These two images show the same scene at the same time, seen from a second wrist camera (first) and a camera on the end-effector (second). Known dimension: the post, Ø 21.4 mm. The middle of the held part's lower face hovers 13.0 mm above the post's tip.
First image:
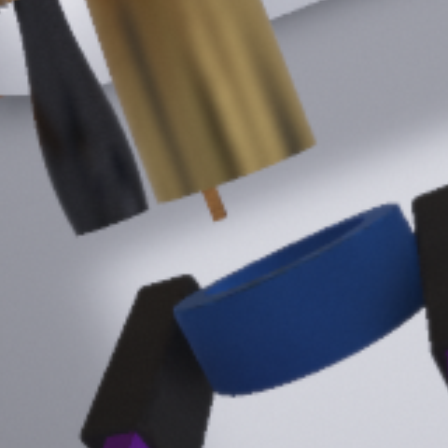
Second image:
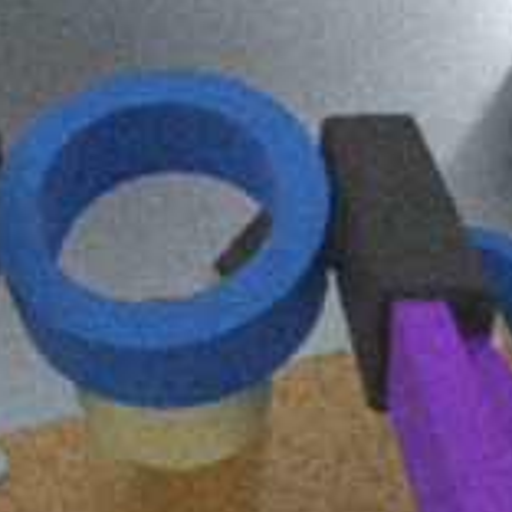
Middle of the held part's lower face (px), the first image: (285, 256)
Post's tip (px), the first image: (237, 173)
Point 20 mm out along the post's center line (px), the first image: (295, 317)
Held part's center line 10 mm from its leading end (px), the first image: (318, 321)
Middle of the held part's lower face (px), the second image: (168, 263)
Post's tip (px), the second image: (172, 378)
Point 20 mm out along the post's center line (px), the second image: (169, 268)
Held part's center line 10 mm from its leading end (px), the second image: (157, 209)
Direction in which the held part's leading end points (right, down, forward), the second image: [0.19, 0.66, 0.72]
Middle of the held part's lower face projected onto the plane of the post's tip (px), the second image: (170, 333)
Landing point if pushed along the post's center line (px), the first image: (249, 166)
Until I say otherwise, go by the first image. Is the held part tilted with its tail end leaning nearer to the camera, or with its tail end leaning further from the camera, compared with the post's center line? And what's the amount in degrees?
Nearer, 5°
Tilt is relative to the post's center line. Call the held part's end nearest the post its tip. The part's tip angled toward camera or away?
away
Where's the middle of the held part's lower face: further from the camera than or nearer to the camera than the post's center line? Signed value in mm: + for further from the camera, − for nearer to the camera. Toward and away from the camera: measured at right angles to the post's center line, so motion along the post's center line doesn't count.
5
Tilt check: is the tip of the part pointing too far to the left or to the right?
left
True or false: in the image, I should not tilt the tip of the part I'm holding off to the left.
True
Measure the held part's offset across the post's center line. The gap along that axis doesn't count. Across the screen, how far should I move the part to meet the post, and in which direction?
2 mm to the left
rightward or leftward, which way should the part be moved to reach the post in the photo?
leftward
